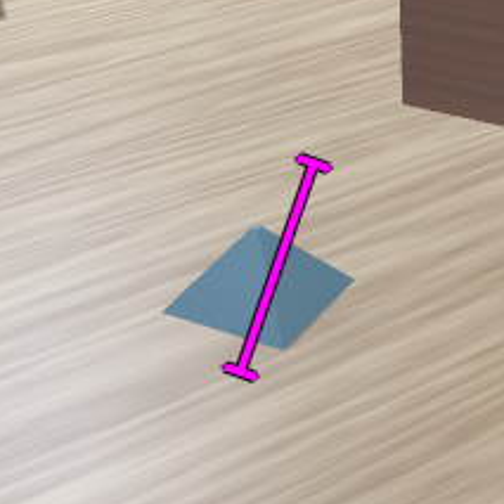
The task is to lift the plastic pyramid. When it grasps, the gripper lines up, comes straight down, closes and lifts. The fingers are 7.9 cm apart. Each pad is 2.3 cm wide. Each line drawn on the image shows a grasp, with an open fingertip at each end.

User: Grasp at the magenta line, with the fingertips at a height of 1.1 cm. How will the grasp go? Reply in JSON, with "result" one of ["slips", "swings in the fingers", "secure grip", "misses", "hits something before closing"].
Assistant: {"result": "slips"}
